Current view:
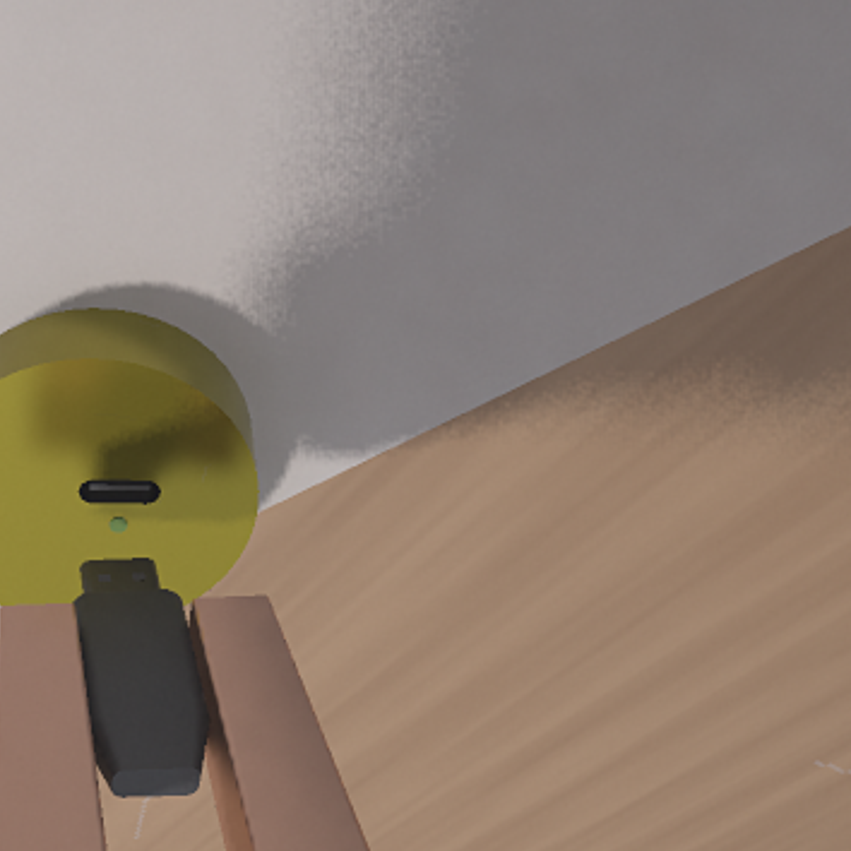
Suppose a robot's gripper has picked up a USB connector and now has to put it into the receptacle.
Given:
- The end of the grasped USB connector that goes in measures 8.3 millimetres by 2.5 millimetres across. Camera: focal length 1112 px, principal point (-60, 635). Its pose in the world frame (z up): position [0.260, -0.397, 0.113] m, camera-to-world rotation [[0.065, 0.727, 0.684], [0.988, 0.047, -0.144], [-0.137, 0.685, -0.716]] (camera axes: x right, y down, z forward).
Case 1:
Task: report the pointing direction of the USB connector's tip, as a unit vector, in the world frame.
[-0.02, -0.14, -0.99]
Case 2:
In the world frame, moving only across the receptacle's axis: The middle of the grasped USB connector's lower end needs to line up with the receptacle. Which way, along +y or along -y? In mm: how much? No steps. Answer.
-y, 0.1 mm
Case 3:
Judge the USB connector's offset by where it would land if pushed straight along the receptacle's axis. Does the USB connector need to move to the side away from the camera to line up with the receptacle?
No
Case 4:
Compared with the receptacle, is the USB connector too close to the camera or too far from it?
Too far
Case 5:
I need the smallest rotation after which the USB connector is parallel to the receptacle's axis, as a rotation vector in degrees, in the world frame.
[8, -1, 0]
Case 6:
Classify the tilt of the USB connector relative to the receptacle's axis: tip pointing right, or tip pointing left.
Left
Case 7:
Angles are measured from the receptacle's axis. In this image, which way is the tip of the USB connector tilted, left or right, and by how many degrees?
Left, 8 degrees
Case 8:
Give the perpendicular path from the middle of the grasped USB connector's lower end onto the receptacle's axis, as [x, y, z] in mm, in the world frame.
[-4.4, -0.1, 0.0]
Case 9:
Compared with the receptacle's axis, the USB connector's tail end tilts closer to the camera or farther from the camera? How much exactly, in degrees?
Farther, 1 degree
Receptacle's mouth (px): (119, 492)
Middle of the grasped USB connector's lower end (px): (117, 566)
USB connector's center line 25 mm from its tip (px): (148, 740)
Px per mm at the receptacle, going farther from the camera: 7.3
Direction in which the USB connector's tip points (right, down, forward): [0.00, -0.70, 0.72]
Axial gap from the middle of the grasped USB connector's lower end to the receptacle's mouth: 7.6 mm
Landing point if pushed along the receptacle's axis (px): (118, 523)
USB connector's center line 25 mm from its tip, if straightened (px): (111, 737)
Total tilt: 8 degrees
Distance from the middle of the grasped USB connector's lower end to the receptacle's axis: 4.4 mm
